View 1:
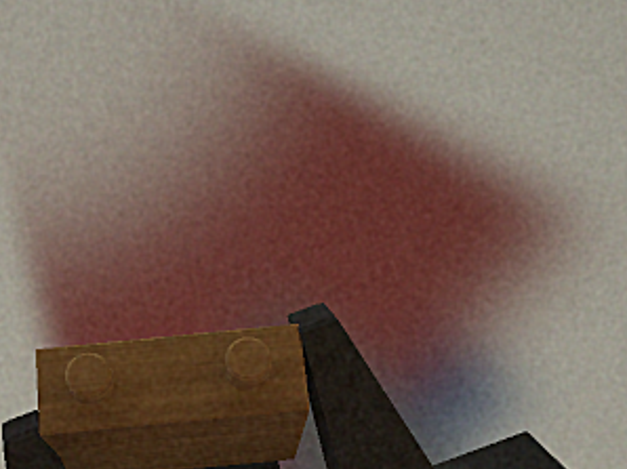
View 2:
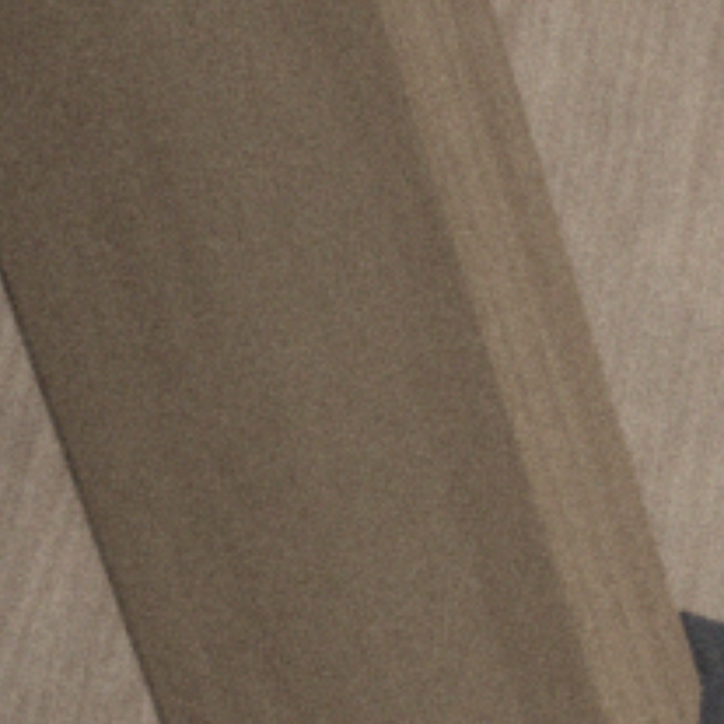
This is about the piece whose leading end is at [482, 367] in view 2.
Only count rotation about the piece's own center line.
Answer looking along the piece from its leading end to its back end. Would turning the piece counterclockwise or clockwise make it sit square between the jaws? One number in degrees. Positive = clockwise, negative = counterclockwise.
-15

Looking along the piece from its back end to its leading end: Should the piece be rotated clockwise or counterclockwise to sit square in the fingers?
clockwise

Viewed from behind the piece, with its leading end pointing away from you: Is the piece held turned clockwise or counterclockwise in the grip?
counterclockwise

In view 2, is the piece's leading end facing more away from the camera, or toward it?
away
